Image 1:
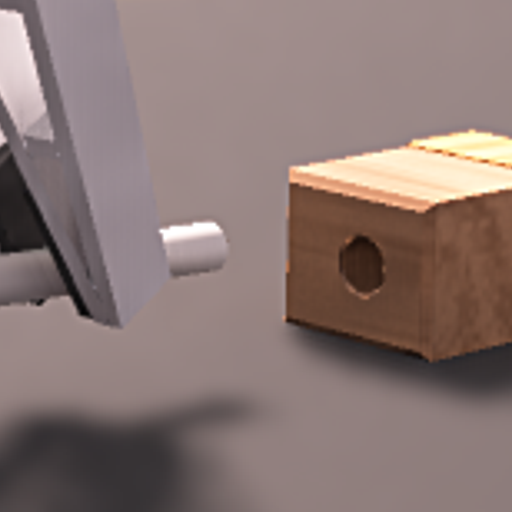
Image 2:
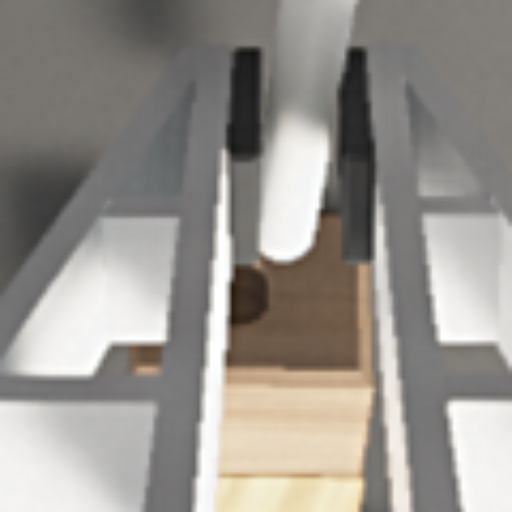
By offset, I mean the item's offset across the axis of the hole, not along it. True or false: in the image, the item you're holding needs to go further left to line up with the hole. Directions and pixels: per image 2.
True
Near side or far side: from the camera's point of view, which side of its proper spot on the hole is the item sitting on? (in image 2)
Near side
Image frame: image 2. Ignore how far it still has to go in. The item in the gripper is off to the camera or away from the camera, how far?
To the camera, 4.6 mm.
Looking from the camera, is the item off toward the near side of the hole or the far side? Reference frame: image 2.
Near side
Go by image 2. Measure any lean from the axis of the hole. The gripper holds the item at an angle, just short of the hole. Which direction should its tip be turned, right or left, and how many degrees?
Right, 3 degrees
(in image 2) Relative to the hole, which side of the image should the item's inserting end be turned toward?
Right
